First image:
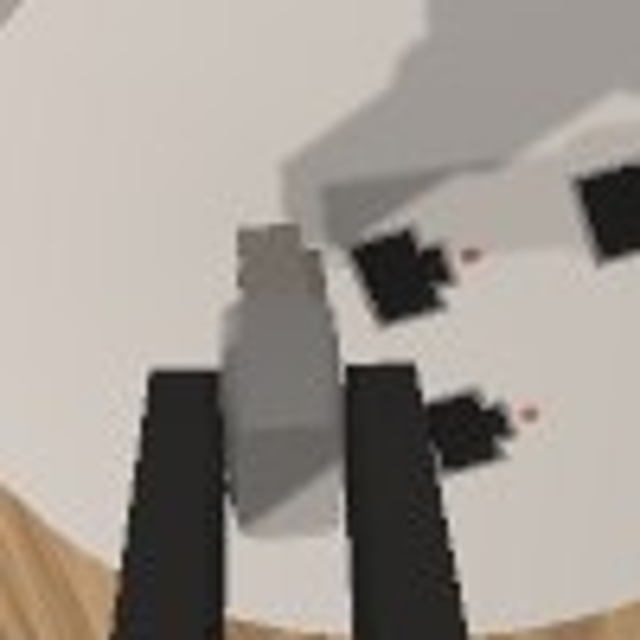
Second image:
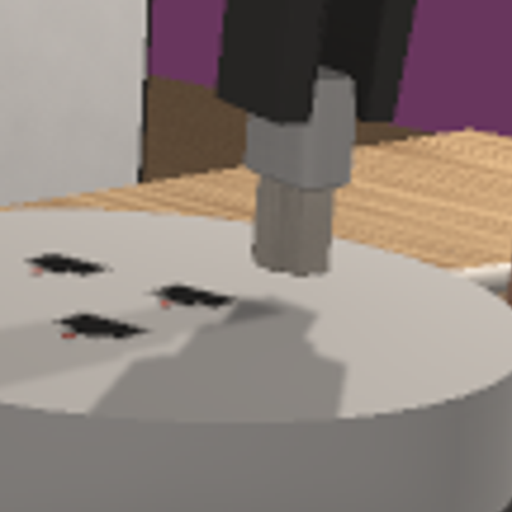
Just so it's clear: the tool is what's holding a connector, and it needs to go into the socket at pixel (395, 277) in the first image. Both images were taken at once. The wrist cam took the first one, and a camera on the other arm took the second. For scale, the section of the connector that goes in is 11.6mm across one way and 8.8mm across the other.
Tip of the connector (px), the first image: [269, 268]
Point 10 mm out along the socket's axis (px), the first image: [404, 339]
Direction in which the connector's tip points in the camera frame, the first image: [-0.05, -0.68, 0.73]
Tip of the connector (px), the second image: [289, 265]
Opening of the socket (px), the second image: [195, 296]
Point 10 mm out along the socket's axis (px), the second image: [198, 235]
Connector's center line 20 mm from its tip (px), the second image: [299, 146]
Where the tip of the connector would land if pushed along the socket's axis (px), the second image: [287, 297]
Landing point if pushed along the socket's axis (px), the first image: [267, 236]
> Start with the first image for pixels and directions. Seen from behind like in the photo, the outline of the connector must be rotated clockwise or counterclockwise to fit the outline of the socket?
counterclockwise
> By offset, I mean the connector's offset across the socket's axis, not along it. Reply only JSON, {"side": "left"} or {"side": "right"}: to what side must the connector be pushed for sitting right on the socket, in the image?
{"side": "right"}
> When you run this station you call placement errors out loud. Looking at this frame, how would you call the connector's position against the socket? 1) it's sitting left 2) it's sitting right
1
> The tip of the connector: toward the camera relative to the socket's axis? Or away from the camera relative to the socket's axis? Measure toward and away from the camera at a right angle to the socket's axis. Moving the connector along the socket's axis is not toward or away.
Toward
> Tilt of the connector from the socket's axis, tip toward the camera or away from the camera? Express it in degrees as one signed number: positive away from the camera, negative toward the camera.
2.7
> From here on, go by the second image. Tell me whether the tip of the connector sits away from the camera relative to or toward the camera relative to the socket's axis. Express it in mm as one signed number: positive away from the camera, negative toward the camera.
3.9
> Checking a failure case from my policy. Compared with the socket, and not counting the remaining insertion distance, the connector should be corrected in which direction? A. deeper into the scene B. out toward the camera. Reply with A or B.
B
